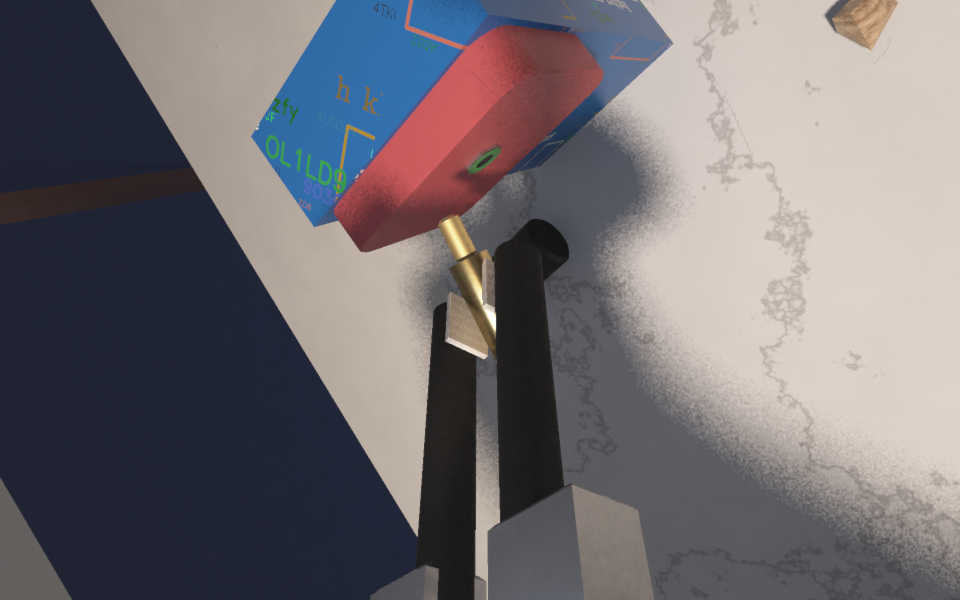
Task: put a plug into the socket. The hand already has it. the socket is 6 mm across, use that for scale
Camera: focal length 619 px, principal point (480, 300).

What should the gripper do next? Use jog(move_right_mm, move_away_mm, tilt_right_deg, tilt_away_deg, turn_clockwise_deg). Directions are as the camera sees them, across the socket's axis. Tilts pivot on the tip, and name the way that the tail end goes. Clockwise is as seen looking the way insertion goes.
jog(16.6, 35.9, 9, -6, 0)
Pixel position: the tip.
(446, 217)
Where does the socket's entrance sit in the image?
(484, 161)
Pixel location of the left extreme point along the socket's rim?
(476, 167)
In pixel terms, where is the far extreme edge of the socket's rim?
(485, 163)
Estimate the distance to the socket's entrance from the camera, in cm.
18.7 cm
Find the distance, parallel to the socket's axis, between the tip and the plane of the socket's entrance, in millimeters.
15 mm
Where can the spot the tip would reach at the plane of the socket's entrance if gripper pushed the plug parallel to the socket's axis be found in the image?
(411, 168)
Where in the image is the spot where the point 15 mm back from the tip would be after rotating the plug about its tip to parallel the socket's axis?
(483, 268)
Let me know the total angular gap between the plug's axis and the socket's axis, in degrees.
11 deg
